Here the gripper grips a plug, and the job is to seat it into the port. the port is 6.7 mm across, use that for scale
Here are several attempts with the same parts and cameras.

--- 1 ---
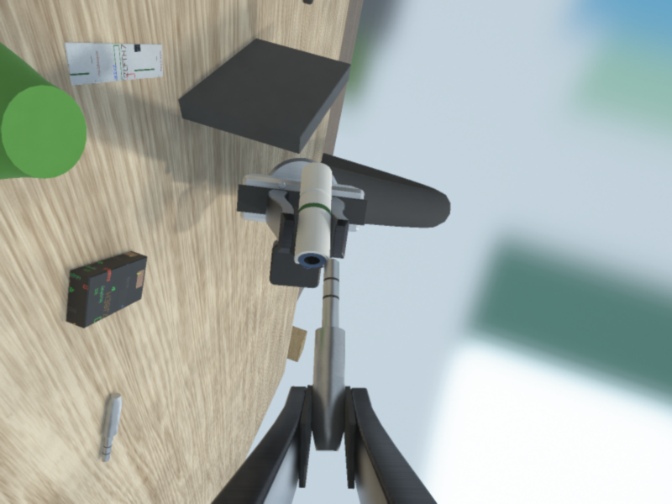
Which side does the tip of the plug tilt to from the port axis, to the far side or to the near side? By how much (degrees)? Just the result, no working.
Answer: 0.0°

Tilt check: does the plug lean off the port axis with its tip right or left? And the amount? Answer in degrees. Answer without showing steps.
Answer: 0.0°

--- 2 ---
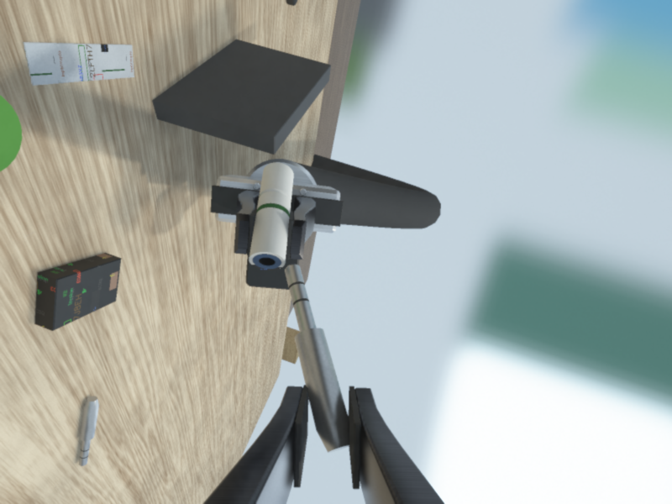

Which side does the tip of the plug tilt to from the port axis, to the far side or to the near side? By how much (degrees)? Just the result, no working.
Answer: far side, 4.2°

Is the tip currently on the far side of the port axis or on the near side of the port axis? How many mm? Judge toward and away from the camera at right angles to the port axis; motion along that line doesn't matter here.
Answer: far side, 1.2 mm

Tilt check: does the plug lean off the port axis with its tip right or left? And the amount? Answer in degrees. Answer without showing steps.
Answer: left, 16.2°

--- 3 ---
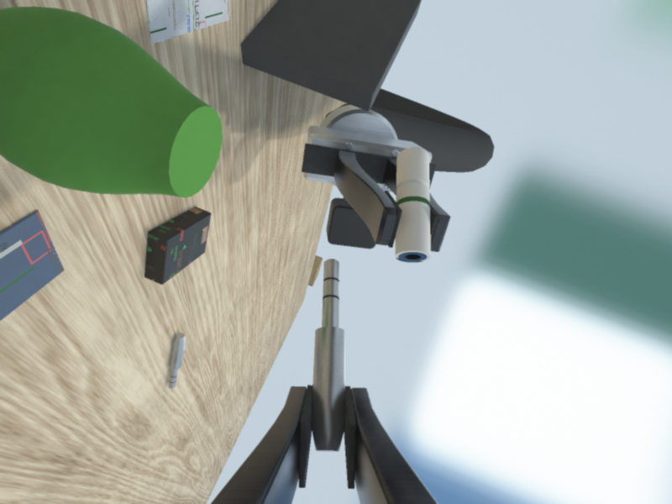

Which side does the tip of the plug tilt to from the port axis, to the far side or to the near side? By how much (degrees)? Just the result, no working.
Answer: far side, 11.5°

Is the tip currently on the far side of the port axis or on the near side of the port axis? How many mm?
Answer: near side, 4.1 mm

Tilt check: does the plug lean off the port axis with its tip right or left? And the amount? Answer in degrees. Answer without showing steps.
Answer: left, 4.3°

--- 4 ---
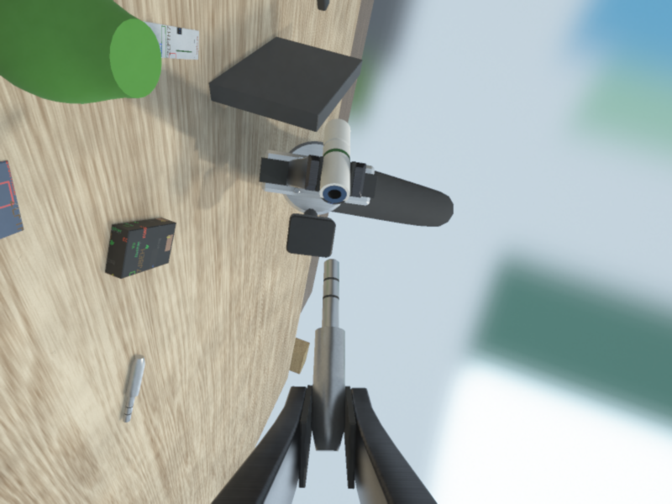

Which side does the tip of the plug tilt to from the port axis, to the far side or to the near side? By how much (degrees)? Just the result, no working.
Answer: near side, 2.6°

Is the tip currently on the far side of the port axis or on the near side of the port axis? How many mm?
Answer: near side, 2.6 mm

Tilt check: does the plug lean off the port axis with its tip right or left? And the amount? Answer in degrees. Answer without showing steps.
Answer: left, 1.0°

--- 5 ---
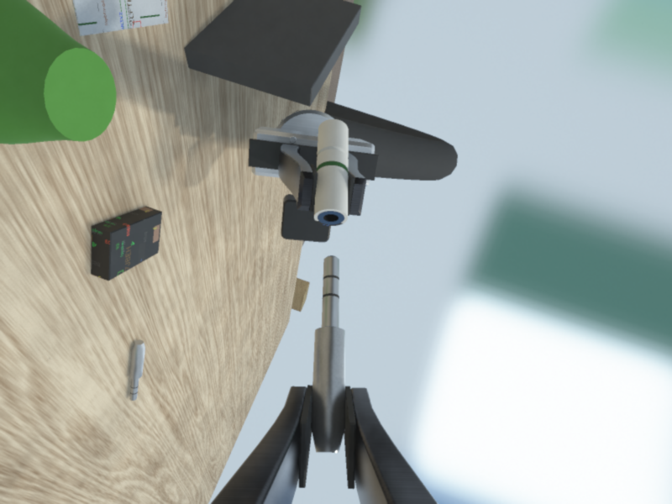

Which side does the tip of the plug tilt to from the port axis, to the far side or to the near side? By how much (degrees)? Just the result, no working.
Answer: far side, 4.4°

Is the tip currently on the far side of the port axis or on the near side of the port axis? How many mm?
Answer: near side, 1.9 mm

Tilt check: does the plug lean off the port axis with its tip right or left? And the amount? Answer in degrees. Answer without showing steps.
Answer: left, 0.1°

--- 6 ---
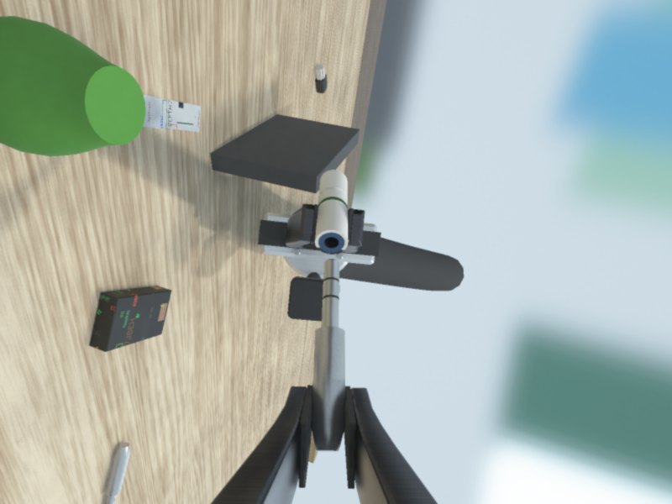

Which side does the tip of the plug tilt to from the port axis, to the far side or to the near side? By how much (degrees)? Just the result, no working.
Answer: near side, 14.2°

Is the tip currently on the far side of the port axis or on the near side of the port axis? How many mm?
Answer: near side, 1.4 mm

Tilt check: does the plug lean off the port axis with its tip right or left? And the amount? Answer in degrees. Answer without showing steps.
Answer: left, 0.5°

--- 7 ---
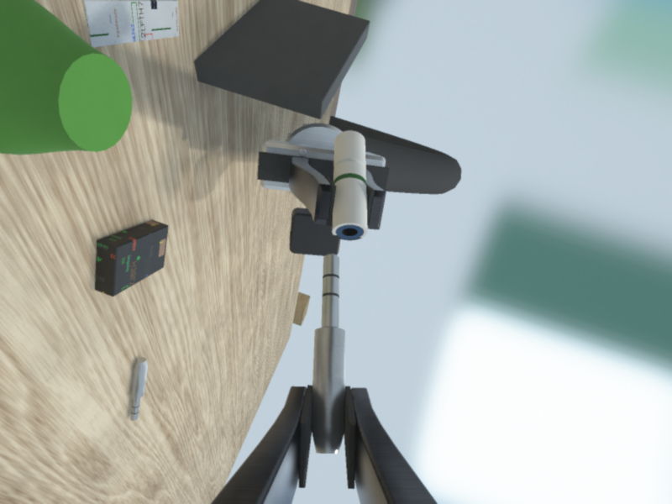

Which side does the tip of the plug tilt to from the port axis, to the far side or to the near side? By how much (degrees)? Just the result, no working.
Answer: 0.0°

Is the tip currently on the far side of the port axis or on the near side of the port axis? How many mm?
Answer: near side, 0.5 mm

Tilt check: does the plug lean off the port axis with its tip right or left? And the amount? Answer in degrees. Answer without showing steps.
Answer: left, 0.2°

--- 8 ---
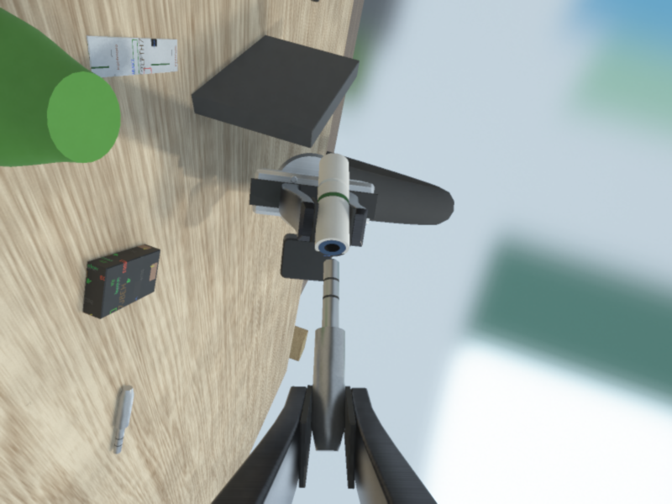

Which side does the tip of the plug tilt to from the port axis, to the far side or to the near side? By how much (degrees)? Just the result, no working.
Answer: 0.0°

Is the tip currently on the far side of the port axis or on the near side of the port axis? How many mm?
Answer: 0.0 mm

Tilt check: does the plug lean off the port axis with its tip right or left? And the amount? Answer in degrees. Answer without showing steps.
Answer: 0.0°
